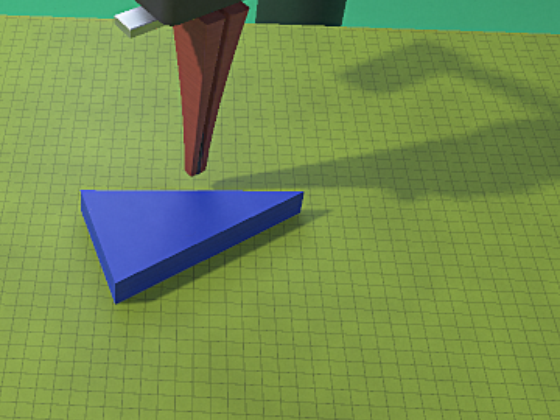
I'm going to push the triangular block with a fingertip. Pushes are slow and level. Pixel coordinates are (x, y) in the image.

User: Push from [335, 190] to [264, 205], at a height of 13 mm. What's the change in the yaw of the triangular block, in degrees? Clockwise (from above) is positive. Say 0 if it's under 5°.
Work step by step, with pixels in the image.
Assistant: In the image, it goes mostly left.
The center of mass is at [167, 230]. Projected to the push's height, it's at [167, 225].
The push's line passes through the center of mass.
Pushing left, through the center of mass, slides it with almost no turn.
Answer: 0
